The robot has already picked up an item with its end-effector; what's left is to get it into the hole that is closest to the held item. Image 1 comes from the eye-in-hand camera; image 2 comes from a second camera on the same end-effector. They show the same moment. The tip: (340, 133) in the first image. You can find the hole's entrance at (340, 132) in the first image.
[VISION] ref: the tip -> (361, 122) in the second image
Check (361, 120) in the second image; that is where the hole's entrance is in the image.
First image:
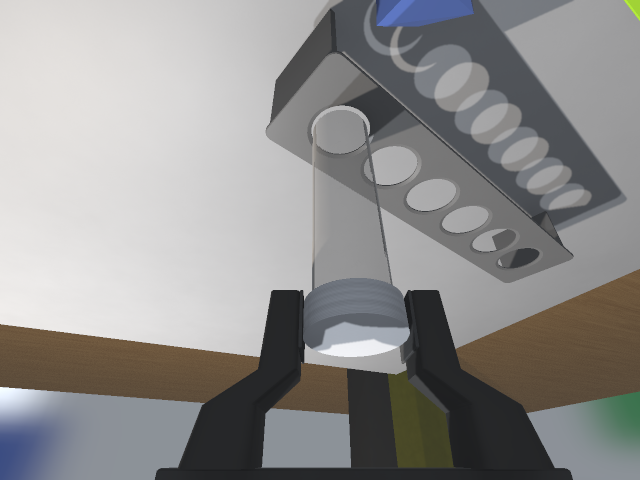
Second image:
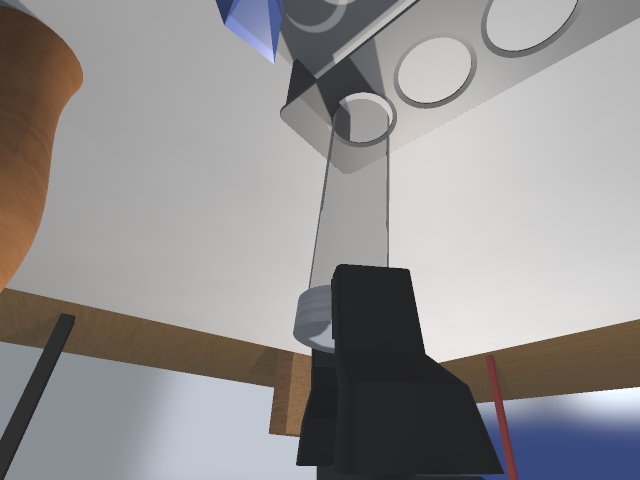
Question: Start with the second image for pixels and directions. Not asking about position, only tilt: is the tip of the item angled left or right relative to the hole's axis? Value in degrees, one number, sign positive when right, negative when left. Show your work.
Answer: Tip at (361, 122)
50 mm back along its center line: (354, 204)
If it were straight, that would be at (361, 206)
The difference has a component of 6.7 px left
At about 2.57 px/mm, that's 6.7 / 2.57 = 2.6 mm
Its back end leans asin(2.6 / 50) = 3° that way, so its tip points right
Answer: +3
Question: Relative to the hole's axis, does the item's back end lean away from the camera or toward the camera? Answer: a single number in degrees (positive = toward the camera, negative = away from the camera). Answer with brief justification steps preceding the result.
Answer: If it were straight, the item would be seen about 39° from end-on
It's seen about 37° from end-on
Its back end leans 39 - 37 = 2° toward the camera, so its tip points away from the camera
Answer: +2
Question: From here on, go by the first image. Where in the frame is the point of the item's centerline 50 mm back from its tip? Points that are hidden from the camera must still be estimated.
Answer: (345, 207)
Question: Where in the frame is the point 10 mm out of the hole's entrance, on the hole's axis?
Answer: (341, 146)
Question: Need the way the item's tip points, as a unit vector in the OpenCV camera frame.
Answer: [-0.01, -0.78, 0.63]
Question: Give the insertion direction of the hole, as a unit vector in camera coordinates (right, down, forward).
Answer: [0.00, -0.81, 0.58]
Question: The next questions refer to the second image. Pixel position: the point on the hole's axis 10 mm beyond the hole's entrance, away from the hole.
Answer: (361, 135)
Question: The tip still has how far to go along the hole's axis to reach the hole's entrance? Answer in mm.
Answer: 0.8 mm
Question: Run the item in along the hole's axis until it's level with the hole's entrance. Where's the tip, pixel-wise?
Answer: (361, 121)
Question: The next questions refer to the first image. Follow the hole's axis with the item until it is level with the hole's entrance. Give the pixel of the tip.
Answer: (339, 132)
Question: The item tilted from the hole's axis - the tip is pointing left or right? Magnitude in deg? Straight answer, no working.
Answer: left, 1°
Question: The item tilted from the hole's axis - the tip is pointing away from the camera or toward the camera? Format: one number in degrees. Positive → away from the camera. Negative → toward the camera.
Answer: +3
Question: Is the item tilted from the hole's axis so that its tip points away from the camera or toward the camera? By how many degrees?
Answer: away, 3°
